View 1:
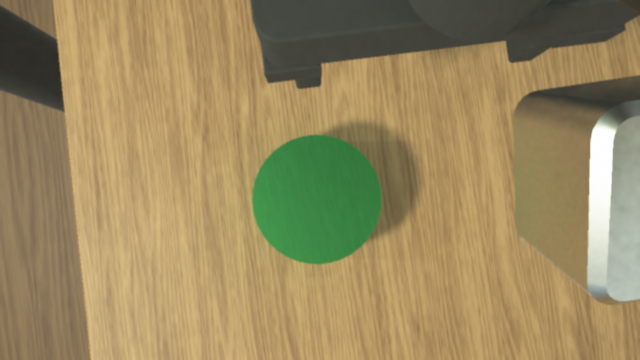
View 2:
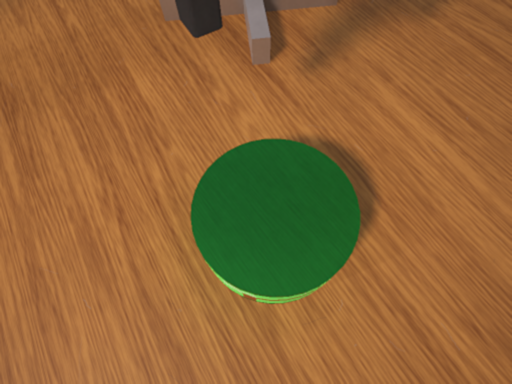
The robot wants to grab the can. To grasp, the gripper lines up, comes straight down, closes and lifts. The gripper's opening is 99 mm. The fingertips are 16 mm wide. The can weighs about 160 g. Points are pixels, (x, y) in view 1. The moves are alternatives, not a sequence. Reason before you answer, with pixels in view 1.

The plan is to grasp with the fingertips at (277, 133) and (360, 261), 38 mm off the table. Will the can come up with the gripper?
Way in: clear.
Between the pads: nothing. They close 3 mm short of it.
Answer: No.

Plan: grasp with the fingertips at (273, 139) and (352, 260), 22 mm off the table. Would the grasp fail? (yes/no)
Way in: clear.
The fingers overlap it by 13 mm from their tips.
Width at the pads: 84 mm
Once gripped, the pads press on it head-on.
Weight: about 160 g
Center of mass: (317, 199), 3 mm horizontally from the middle of where it's gripped
The pads can hold that.
Answer: no

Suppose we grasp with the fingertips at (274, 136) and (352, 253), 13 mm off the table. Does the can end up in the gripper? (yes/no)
Way in: clear.
The fingers overlap it by 22 mm from their tips.
Width at the pads: 84 mm
Once gripped, the pads press on it head-on.
Weight: about 160 g
Center of mass: (317, 199), 1 mm horizontally from the middle of where it's gripped
The pads can hold that.
Answer: yes
